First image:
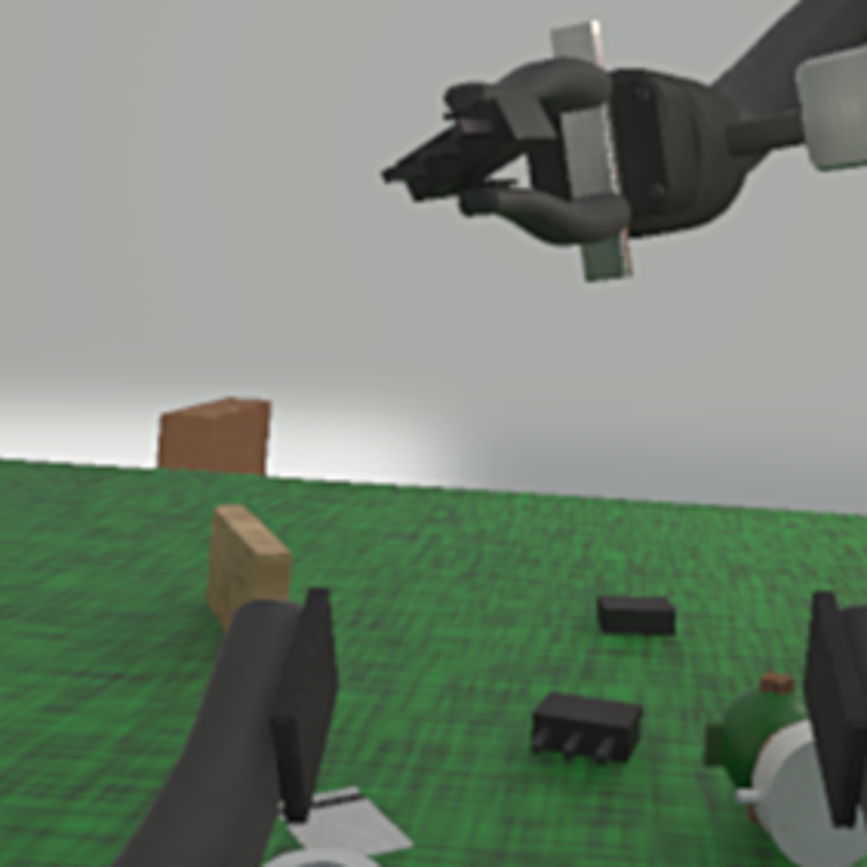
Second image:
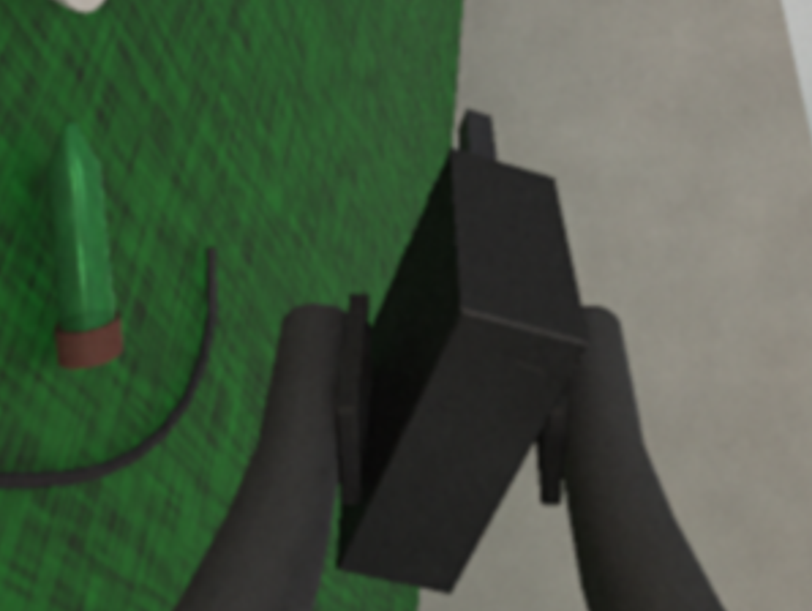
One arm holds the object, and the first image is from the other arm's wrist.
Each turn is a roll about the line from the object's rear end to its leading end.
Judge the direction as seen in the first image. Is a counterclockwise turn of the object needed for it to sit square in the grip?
No

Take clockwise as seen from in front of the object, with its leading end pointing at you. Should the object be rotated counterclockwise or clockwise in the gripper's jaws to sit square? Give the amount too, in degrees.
Clockwise, 20°

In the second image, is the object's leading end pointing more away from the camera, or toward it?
Away

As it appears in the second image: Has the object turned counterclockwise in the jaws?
No

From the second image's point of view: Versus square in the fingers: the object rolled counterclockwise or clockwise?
Clockwise
